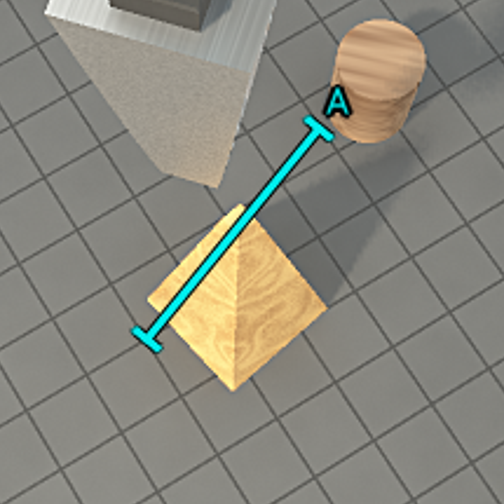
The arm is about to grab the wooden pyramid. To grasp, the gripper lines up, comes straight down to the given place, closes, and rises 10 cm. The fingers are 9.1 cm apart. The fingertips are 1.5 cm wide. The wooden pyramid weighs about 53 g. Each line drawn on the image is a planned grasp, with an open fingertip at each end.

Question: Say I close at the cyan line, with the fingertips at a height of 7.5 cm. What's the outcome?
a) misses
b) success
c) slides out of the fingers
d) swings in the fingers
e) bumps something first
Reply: b
